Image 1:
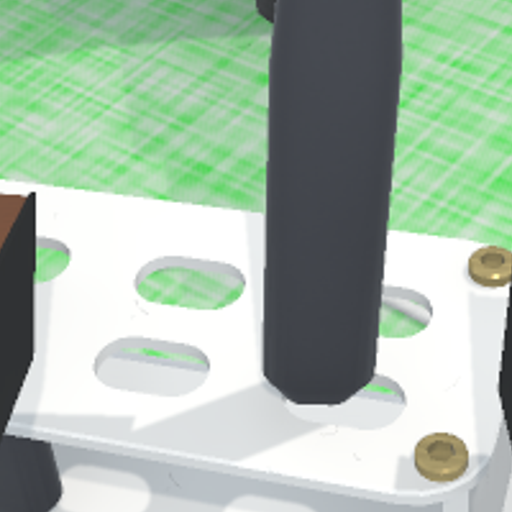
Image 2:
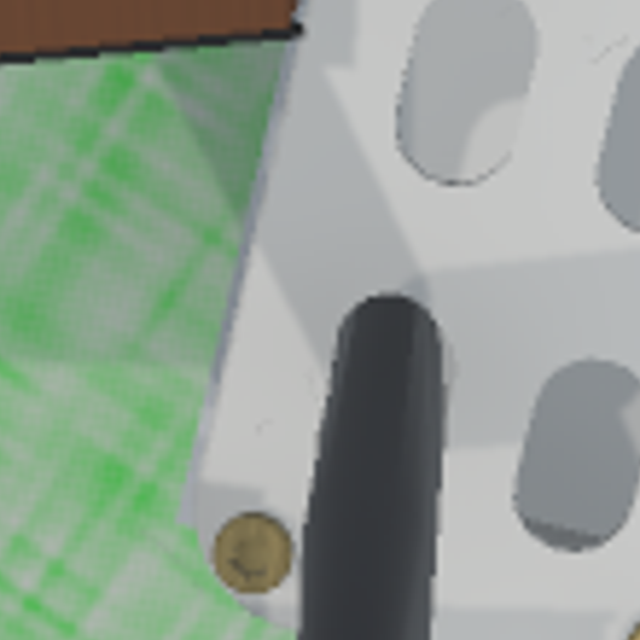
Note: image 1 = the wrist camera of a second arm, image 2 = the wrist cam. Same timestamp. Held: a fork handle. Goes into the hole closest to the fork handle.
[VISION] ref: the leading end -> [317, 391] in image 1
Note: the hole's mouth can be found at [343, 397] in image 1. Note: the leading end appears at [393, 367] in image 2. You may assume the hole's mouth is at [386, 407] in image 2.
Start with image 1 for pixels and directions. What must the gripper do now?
Tilt the fork handle's rear end 6° left, pivoting on its leading end. Twist it 17° clockwise, as seen from its rear end. Move the fork handle 3.1 mm right and 0.8 mm closer to the camera. Then guide it straight in.
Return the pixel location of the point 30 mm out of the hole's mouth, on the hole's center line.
[328, 210]
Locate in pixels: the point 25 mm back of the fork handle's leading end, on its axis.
[326, 234]
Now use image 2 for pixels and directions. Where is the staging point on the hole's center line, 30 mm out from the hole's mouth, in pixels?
[356, 495]
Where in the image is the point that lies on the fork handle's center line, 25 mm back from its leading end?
[380, 472]
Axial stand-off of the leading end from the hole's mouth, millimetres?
0.6 mm
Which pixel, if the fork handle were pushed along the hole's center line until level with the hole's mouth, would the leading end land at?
[394, 365]
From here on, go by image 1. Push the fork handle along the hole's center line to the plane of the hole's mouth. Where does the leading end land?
[317, 394]
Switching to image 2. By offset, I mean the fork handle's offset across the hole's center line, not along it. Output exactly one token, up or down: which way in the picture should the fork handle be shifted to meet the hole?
down
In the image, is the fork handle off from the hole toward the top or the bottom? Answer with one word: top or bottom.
top
